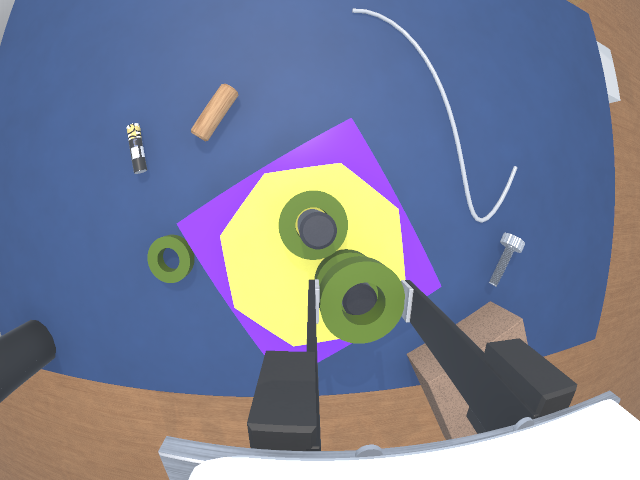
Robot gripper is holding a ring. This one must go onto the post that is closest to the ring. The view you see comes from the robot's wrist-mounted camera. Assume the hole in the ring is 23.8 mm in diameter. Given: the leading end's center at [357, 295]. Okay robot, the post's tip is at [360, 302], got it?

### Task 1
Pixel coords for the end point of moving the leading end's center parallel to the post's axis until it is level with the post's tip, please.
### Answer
[357, 295]

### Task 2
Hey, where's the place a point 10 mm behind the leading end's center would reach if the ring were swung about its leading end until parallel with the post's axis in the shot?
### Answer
[361, 301]

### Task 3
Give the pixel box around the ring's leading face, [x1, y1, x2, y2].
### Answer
[317, 256, 396, 332]

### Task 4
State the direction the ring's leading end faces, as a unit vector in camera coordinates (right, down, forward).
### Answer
[-0.09, -0.13, 0.99]

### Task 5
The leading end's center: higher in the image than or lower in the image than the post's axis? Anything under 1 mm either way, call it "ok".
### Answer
higher

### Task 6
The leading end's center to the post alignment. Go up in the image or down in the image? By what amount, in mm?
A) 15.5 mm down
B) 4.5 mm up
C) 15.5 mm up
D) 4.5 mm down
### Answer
D

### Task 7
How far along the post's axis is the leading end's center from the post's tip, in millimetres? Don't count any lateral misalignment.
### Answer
1.3 mm

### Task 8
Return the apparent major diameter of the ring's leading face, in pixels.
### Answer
80

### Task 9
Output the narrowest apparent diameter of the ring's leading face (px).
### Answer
74

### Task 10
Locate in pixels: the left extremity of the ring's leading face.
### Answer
[317, 297]
